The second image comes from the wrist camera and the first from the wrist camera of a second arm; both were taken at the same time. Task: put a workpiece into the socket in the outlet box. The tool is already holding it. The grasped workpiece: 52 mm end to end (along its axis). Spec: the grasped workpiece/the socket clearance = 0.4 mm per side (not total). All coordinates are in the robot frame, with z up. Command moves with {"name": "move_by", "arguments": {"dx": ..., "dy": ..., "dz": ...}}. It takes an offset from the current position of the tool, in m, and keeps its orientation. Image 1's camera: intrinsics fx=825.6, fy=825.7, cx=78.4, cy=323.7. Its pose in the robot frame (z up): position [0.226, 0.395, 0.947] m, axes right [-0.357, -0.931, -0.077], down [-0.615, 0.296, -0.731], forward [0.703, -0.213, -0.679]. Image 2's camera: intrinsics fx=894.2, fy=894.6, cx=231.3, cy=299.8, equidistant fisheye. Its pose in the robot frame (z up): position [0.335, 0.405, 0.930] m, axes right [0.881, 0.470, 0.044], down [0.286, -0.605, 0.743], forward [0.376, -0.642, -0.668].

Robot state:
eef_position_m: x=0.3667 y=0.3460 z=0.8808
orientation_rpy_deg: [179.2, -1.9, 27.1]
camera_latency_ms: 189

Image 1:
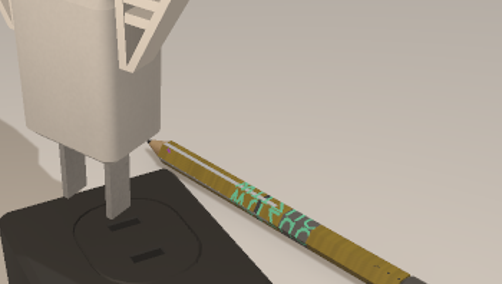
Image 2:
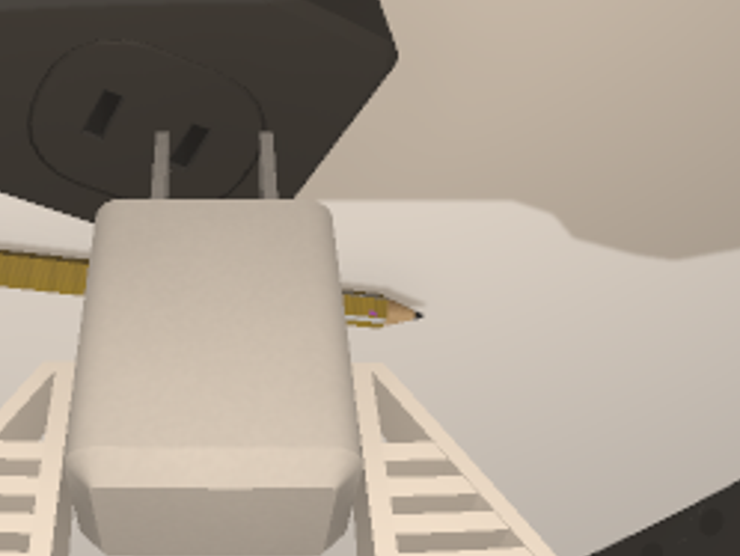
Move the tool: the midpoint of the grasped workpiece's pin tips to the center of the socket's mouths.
{"name": "move_by", "arguments": {"dx": -0.0066, "dy": -0.0063, "dz": -0.0077}}
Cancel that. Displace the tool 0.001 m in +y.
{"name": "move_by", "arguments": {"dx": 0.0000, "dy": 0.0010, "dz": 0.0000}}
